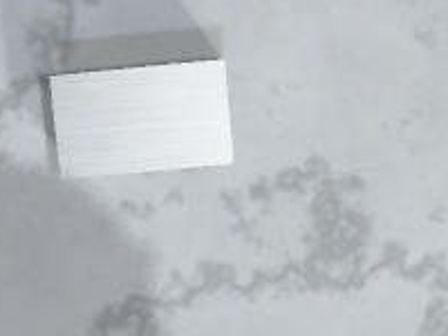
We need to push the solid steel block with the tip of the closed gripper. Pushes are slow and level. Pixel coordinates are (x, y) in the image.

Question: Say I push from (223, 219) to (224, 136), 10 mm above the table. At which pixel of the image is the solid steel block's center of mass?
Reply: (143, 116)

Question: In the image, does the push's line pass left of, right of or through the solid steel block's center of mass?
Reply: Right of it

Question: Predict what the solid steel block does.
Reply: It slides, and turns counterclockwise by about 25° (seen from above).
